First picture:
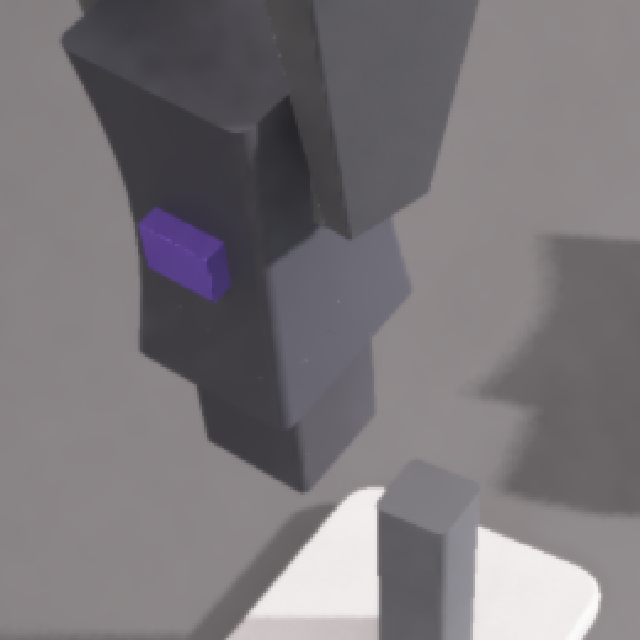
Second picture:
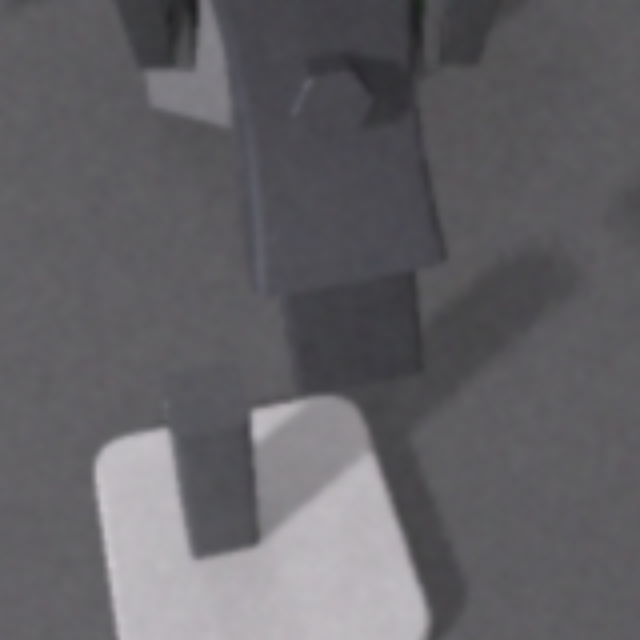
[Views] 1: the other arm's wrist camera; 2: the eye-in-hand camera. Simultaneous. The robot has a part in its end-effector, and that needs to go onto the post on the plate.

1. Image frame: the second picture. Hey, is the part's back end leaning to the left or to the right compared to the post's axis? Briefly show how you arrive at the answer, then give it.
Leading end at [350, 344]
50 mm back along its center line: [311, 42]
If it were straight, that would be at [359, 74]
The difference has a component of 43.6 px to the left
At about 8.38 px/mm, that's 43.6 / 8.38 = 5.2 mm
Its back end leans asin(5.2 / 50) = 6° that way, so its leading end points to the right
Final answer: Left

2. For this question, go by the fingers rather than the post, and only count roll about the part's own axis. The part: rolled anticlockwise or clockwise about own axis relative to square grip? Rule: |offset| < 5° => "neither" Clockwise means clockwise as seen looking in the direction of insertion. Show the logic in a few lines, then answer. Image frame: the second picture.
Across its leading end, its midline runs from [288, 356] to [411, 332]
Square in the fingers, that would run from [288, 349] to [412, 339]
So it's rolled about 8° anticlockwise
Final answer: Anticlockwise

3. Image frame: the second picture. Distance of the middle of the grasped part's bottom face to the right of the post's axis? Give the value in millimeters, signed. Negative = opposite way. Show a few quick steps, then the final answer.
Leading end at [350, 344], post at [205, 398]
Gap along the axis ≈ 4.5 mm
Pushed straight on, it lands at [349, 363]
Its miss has a component of 145.1 px to the right
Scale that way ≈ 6.7 px/mm
Offset = 145.1 / 6.7 = 21.7 mm
Final answer: 21.7

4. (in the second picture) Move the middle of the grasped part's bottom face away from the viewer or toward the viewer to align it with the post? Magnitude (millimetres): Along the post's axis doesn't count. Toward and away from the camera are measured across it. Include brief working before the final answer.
The second picture: leading end at [350, 344], post at [205, 398]
The first picture: leading end at [292, 424], post at [428, 495]
Let g be the gap along the axis, d the offset away from the second picture's camera, and s the offset to the right in the second picture
s ≈ 21.7 mm
In the second picture it looks 5.2 mm out along the axis: 0.6 g + 0.8 d - 0.08 s = 5.2
In the first picture it looks 10.1 mm out along the axis: 0.7 g - 0.55 d + 0.45 s = 10.1
Solving: g = 4.6 mm, d = 5.2 mm
Final answer: 5.2 mm toward

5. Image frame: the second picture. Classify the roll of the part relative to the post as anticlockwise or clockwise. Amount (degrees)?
5° clockwise

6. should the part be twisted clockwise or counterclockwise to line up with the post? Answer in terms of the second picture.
counterclockwise

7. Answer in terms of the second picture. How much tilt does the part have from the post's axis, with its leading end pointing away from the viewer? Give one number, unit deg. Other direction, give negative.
-9

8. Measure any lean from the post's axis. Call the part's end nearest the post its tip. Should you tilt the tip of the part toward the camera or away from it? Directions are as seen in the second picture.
away
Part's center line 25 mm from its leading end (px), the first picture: [276, 311]
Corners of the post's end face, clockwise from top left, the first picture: [412, 456], [483, 485], [444, 536], [371, 506]
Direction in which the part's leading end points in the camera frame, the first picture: [0.01, 0.49, 0.87]
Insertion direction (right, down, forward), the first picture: [-0.01, 0.65, 0.76]
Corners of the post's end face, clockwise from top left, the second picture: [159, 374], [236, 359], [253, 422], [172, 439]
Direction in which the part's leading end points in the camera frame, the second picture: [0.13, 0.79, 0.61]
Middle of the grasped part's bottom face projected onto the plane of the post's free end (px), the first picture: [293, 447]

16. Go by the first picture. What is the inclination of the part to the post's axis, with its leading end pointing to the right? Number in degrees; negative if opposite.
2

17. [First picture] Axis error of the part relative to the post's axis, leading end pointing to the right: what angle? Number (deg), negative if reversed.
2

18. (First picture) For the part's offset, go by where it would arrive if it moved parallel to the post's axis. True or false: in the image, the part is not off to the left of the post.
False

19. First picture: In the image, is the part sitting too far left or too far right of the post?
Left

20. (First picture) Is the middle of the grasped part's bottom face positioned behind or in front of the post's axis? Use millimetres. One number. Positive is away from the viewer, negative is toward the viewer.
10.9
